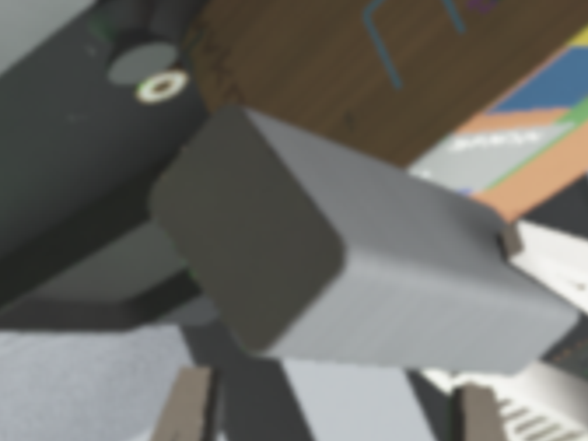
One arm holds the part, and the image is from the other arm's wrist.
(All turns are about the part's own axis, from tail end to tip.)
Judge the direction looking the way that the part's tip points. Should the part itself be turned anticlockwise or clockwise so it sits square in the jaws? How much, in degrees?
Anticlockwise, 16°
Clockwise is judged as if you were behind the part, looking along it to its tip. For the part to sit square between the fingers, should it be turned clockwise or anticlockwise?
Anticlockwise
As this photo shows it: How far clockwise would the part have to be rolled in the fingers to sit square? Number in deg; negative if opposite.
16
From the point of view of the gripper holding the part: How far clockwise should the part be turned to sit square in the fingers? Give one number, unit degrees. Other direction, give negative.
-16
